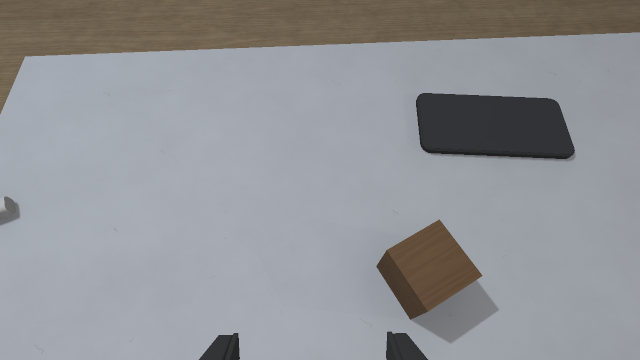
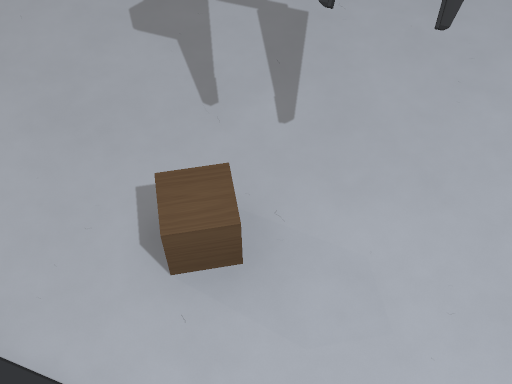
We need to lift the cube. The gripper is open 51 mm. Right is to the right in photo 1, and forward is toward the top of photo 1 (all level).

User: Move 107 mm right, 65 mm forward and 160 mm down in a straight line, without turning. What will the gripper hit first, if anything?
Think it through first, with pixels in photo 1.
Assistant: Path of the gripper's tip: (313, 344) to (441, 268)
Height above the table: 162 mm to 2 mm
After 140 mm, a finger hits the cube at (458, 286).
Answer: The cube
